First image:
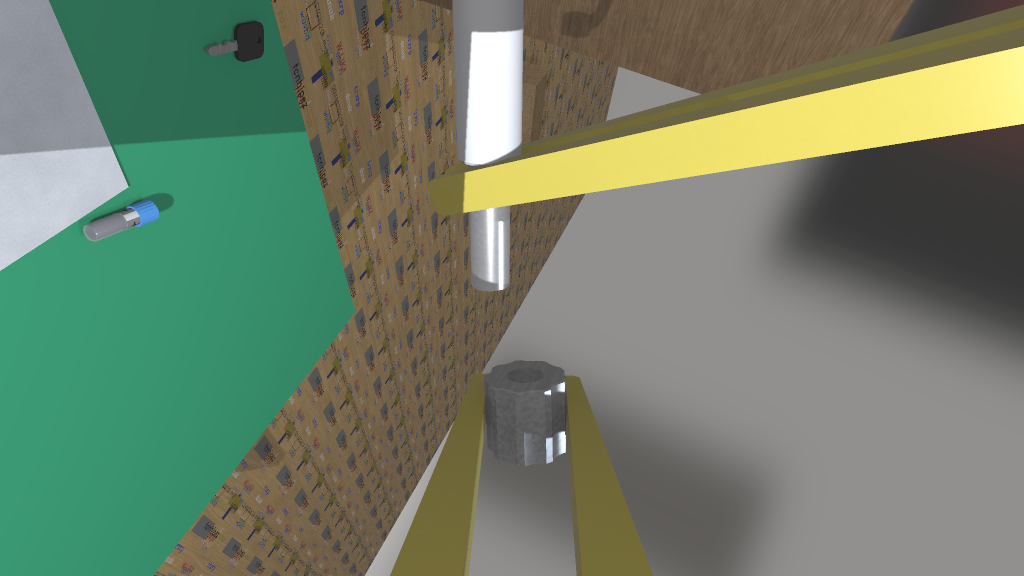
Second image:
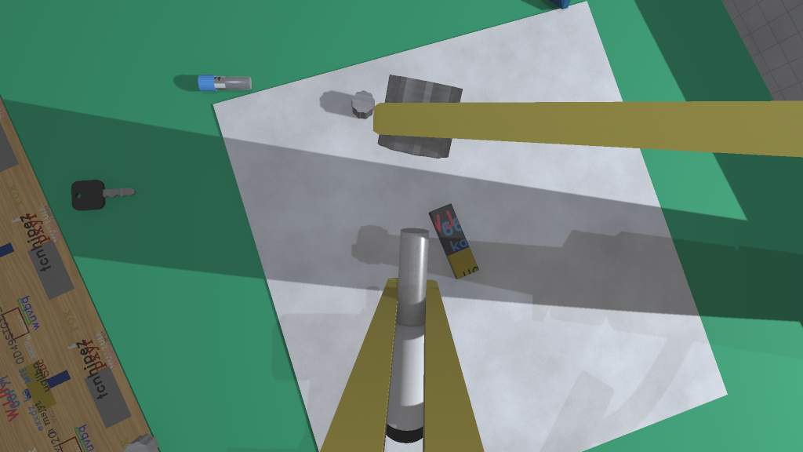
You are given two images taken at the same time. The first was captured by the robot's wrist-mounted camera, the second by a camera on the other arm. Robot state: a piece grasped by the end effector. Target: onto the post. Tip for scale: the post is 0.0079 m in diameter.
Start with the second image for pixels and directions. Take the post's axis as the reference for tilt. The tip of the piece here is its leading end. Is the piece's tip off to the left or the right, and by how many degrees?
The left, 8.4°
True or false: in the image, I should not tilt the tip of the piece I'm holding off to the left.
True
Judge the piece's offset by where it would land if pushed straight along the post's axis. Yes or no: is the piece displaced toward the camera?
Yes
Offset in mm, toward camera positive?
7.4 mm
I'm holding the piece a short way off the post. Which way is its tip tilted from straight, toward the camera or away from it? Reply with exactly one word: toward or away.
away
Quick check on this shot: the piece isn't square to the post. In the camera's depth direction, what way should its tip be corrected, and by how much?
Toward the camera, 4.9°
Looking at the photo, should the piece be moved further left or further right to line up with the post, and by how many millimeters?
Further right, 1.5 mm
